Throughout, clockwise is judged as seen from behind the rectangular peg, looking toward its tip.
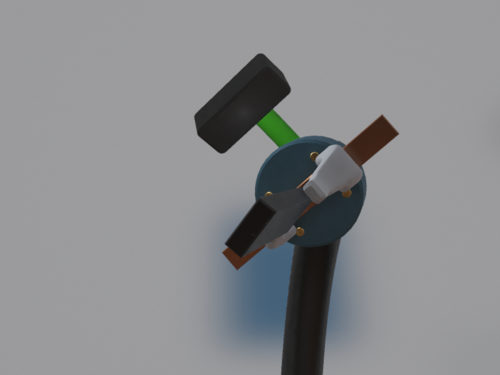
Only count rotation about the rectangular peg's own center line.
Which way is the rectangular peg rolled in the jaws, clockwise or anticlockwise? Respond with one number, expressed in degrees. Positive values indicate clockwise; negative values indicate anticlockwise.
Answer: 12
